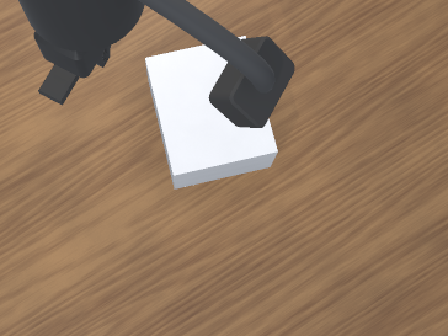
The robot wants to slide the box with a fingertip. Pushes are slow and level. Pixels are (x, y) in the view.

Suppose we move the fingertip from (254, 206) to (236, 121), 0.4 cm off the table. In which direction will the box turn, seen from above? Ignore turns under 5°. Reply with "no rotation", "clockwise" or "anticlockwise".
anticlockwise
